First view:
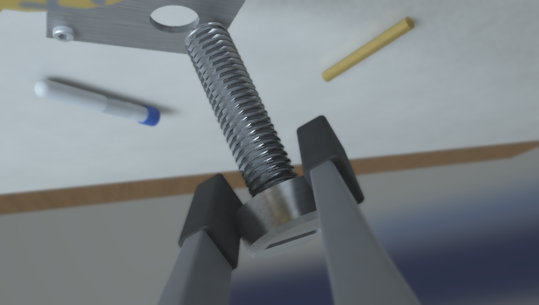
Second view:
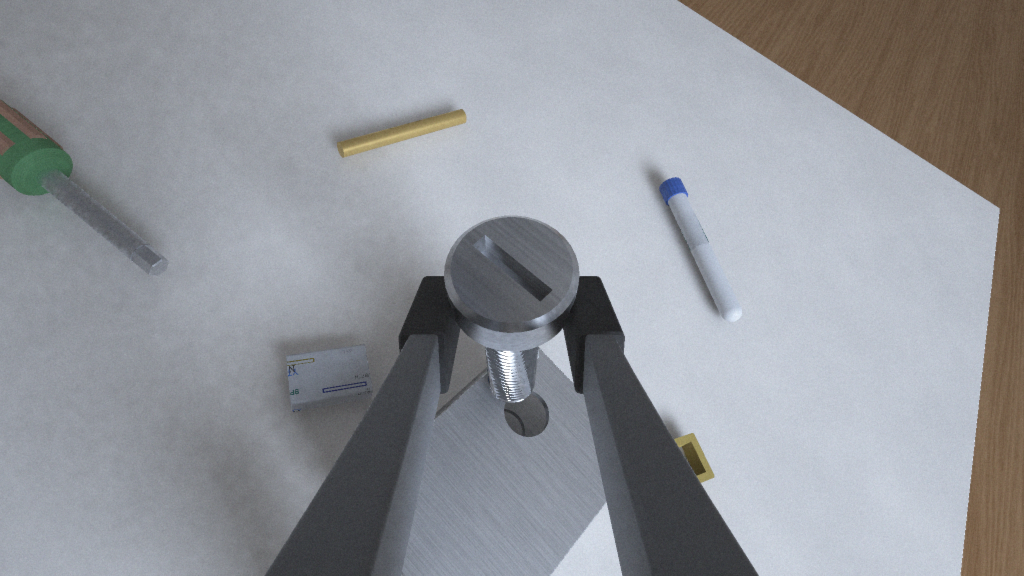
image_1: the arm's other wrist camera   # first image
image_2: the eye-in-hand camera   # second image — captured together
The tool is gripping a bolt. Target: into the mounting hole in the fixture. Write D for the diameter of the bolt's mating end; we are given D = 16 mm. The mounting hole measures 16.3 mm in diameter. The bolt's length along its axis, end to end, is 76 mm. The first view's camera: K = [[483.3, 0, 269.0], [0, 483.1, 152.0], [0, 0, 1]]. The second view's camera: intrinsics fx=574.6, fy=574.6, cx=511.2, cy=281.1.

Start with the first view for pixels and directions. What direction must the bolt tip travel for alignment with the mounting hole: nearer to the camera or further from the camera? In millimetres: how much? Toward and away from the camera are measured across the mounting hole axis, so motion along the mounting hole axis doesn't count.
Nearer, 5.2 mm
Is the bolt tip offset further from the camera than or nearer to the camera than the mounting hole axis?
Further
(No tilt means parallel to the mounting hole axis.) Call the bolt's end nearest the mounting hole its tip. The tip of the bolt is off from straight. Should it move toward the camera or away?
toward
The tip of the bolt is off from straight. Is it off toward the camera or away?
away
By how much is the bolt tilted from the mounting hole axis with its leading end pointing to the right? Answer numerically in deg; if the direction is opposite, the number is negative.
-17
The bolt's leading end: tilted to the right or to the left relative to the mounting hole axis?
Left
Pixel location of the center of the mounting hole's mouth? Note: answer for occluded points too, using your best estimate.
(174, 19)
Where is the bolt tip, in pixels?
(205, 37)
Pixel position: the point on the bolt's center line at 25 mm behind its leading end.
(232, 95)
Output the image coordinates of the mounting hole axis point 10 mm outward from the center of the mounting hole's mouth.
(175, 46)
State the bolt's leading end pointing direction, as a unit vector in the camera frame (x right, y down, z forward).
[-0.40, -0.84, 0.37]
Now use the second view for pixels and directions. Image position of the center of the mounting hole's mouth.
(526, 412)
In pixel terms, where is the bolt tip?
(511, 381)
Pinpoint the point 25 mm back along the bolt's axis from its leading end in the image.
(511, 353)
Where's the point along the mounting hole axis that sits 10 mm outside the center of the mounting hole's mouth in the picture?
(537, 404)
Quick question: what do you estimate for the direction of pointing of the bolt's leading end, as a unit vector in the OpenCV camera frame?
[0.00, 0.48, 0.87]
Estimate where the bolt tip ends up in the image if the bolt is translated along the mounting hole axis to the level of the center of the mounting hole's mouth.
(508, 384)
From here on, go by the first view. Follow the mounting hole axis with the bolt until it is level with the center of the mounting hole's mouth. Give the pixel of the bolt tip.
(205, 27)
